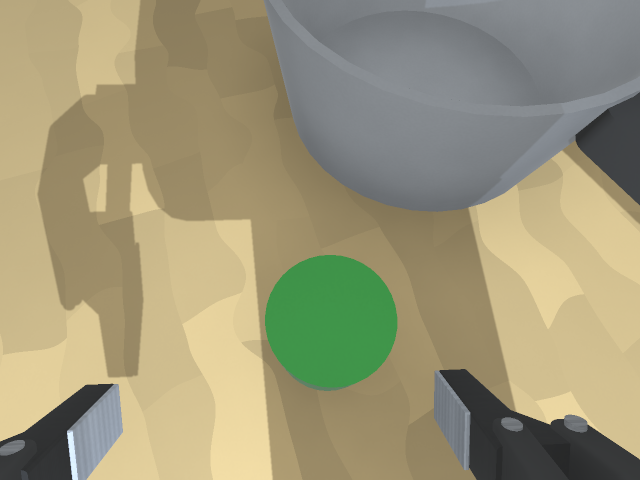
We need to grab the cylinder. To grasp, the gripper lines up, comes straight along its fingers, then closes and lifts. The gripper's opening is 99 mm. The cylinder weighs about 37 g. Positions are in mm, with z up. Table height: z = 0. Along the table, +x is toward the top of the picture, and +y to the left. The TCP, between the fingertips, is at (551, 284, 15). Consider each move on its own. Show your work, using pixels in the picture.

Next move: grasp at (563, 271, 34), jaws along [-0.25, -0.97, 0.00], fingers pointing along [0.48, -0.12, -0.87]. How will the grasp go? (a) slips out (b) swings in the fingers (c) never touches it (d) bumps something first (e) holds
Open fingertips: (159, 309) and (498, 401)
Their height above the table: 34 mm
Way in: clear.
The fingers overlap it by 4 mm from their tips.
They meet a corner or a slope.
That's too steep for friction to hold.
Answer: a

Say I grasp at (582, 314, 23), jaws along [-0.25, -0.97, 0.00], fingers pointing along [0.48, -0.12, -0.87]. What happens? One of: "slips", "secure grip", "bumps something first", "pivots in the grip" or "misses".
Open fingertips: (55, 260) and (338, 336)
Their height above the table: 23 mm
Way in: a finger hits the cylinder at (340, 387).
Answer: bumps something first
